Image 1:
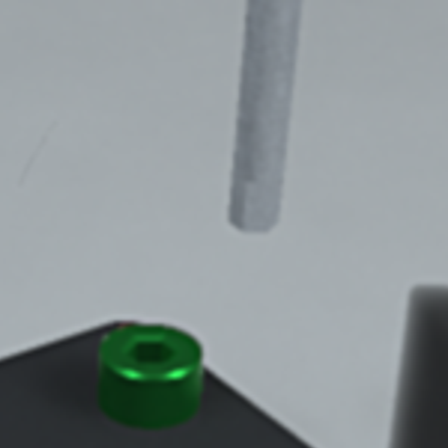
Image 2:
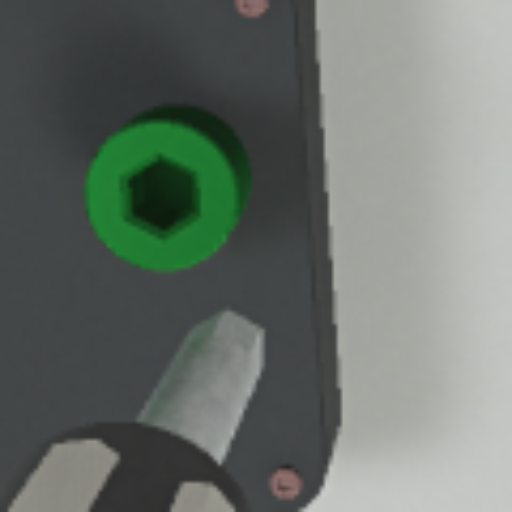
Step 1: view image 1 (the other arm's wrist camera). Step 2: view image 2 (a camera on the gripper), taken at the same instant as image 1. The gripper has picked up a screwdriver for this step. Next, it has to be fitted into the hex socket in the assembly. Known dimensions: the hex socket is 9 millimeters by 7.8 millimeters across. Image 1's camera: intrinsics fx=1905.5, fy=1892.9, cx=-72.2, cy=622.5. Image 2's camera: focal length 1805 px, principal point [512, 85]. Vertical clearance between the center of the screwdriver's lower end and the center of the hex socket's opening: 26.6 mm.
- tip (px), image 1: [253, 224]
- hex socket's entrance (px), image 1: [151, 348]
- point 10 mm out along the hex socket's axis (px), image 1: [154, 300]
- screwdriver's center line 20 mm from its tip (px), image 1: [263, 114]
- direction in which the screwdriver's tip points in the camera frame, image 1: [0.02, 0.77, 0.64]
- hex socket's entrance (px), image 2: [160, 196]
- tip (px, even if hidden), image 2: [227, 346]
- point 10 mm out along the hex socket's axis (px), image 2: [143, 215]
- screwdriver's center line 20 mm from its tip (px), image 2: [195, 409]
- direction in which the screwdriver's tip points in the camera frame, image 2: [0.00, -0.16, 0.99]
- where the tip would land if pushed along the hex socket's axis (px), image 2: [261, 279]
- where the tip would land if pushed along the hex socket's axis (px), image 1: [240, 357]
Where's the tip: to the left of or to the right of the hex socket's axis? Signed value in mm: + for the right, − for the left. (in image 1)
15.8
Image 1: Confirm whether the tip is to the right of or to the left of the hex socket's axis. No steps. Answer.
right
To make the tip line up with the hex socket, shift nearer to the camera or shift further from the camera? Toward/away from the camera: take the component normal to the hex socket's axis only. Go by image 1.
further
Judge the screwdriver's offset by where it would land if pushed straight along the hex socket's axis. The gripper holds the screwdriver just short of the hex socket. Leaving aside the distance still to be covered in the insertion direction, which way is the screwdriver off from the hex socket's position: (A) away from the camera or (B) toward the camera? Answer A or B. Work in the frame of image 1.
B
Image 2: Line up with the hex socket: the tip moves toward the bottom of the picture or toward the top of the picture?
up
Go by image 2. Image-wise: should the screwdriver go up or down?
Up
